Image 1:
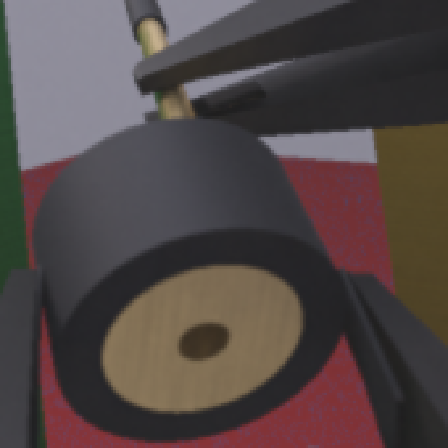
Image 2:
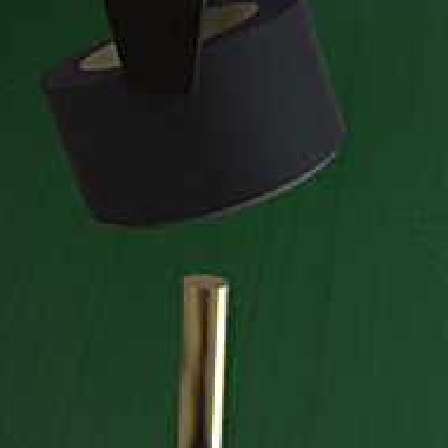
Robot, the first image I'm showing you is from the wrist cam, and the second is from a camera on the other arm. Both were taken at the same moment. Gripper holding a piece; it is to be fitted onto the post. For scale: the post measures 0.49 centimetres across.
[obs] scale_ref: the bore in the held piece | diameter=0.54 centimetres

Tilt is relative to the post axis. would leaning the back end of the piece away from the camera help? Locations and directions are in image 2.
yes
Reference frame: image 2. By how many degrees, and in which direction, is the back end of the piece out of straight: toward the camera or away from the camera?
9°, toward the camera
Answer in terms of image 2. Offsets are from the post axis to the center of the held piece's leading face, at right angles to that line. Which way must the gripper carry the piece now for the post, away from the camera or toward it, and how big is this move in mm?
Toward the camera, 5.4 mm.
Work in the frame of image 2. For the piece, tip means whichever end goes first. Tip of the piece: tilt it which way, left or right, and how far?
20° to the left
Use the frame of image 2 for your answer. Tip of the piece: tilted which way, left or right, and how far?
20° to the right
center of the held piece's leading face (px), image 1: (160, 217)
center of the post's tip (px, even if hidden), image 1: (195, 173)
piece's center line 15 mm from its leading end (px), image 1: (200, 332)
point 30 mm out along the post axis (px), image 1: (239, 311)
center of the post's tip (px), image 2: (205, 281)
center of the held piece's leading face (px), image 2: (212, 170)
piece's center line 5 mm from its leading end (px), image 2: (199, 129)
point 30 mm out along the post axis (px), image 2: (217, 0)
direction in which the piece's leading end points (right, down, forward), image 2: [0.34, 0.92, 0.18]
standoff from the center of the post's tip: 11.1 mm
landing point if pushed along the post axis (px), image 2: (208, 267)
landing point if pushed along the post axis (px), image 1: (151, 174)
